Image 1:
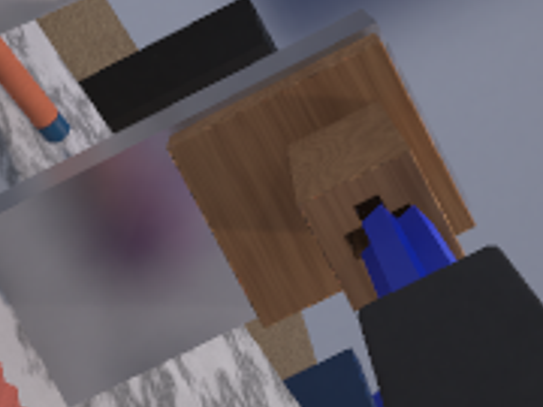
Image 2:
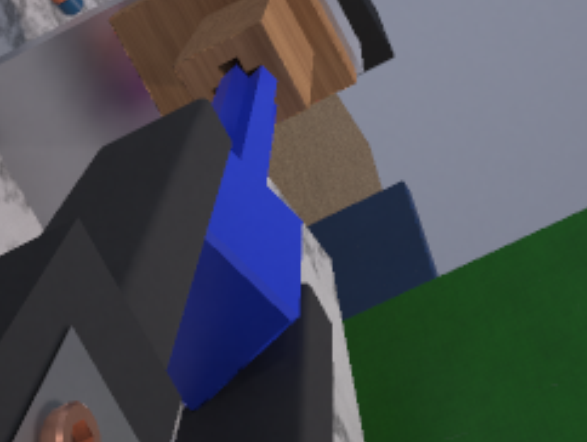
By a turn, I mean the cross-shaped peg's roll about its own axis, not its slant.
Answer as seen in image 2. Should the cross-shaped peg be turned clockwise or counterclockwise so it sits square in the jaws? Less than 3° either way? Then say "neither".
Clockwise
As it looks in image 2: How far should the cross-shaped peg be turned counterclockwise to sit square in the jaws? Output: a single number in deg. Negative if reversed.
-17
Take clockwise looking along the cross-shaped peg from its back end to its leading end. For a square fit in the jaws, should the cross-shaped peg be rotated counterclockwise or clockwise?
Clockwise
